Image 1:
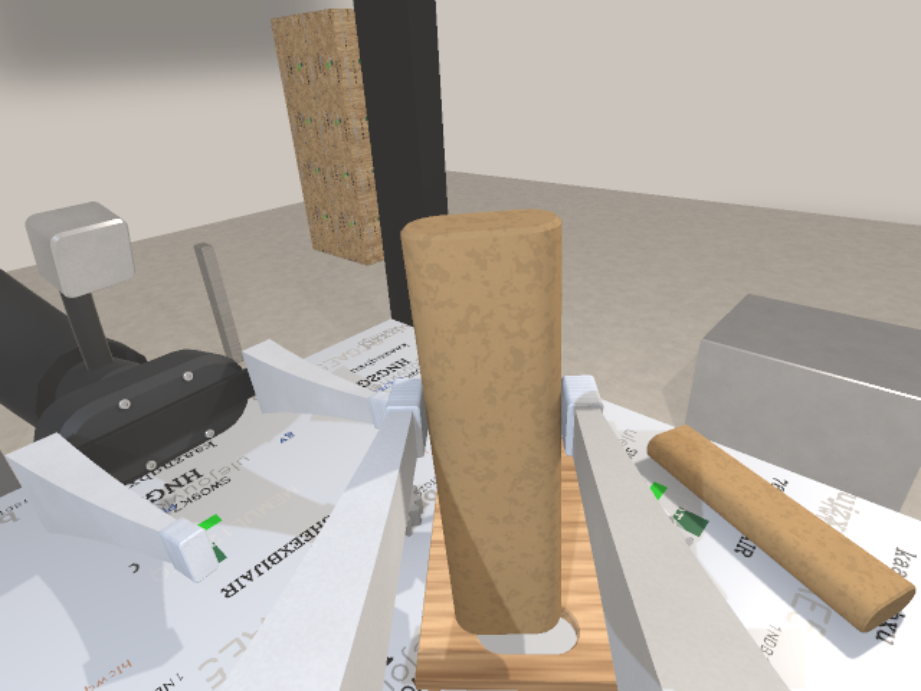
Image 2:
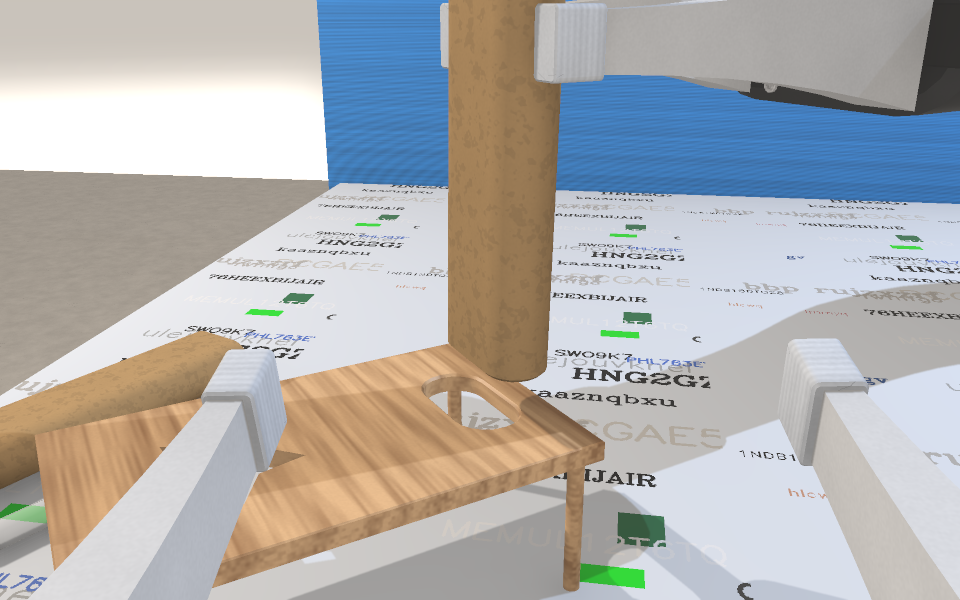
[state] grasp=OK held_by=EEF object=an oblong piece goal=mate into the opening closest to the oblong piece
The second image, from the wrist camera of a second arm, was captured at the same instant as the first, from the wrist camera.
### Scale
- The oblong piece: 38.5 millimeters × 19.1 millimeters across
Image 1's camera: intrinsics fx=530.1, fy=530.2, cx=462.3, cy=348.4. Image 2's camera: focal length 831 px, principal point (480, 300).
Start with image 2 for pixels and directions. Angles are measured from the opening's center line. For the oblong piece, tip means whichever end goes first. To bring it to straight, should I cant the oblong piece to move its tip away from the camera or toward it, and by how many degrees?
Tip toward the camera, 2°

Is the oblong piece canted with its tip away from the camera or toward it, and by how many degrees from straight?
Tip away from the camera, 2°

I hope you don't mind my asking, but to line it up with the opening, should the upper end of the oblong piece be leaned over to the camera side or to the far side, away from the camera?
Far side

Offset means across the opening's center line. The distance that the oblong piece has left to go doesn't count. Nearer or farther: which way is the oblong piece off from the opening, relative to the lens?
Nearer

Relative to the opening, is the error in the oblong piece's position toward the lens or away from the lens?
Toward the lens

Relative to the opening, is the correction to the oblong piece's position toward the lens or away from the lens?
Away from the lens

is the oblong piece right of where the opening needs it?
yes

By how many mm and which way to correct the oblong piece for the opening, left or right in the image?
8 mm left

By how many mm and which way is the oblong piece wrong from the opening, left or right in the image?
8 mm right
